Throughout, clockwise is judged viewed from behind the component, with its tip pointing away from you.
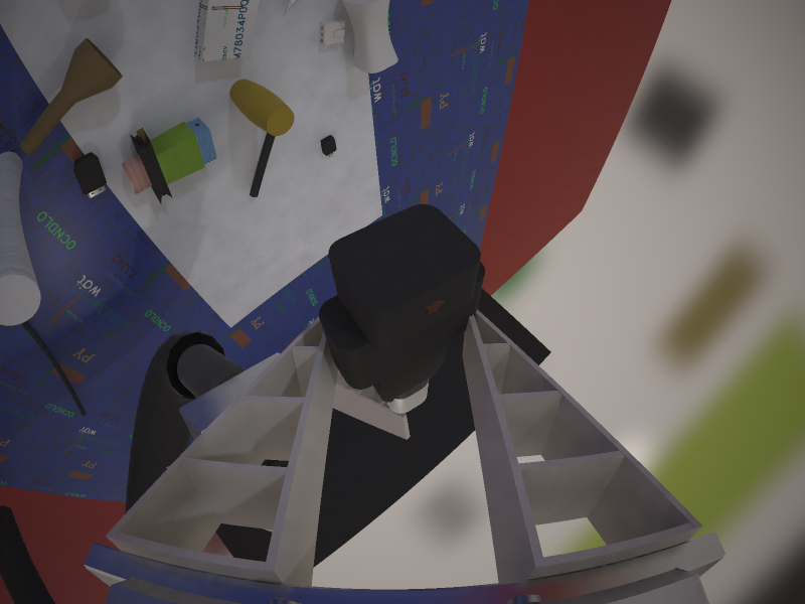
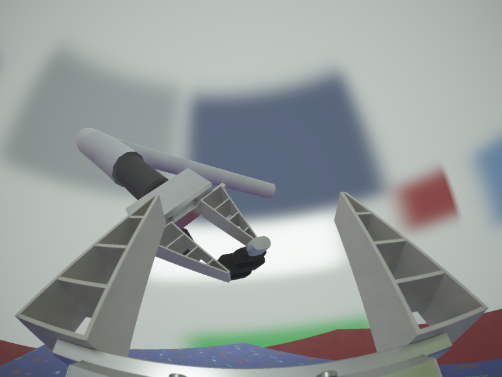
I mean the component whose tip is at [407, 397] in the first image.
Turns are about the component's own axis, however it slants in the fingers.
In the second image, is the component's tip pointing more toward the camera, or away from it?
Toward

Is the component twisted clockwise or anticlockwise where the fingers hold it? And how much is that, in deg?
32° anticlockwise
